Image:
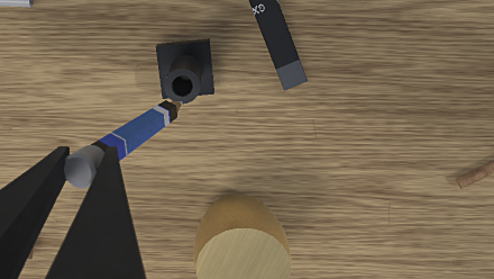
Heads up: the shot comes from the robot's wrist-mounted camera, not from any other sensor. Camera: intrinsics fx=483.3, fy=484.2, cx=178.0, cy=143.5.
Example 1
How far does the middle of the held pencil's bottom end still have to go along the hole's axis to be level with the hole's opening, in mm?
Can't tell exactly when looking along the axis: probably 10 to 38 mm. A side view would settle it.
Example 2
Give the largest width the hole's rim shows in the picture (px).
20
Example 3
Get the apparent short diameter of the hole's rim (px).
20
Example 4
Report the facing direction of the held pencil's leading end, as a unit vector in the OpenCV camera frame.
[0.29, -0.27, 0.92]
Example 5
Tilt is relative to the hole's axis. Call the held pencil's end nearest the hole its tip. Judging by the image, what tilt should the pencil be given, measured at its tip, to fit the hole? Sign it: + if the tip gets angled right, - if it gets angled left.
-13°
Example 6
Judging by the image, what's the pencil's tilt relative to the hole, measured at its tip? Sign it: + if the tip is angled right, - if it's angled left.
13°
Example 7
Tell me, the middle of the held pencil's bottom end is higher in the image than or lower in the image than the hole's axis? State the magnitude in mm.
1 mm lower
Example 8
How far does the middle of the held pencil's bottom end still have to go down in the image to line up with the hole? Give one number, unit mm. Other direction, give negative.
-1
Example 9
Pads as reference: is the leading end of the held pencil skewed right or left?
Right
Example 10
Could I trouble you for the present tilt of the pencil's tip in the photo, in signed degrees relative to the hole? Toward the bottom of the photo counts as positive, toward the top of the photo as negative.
+4°
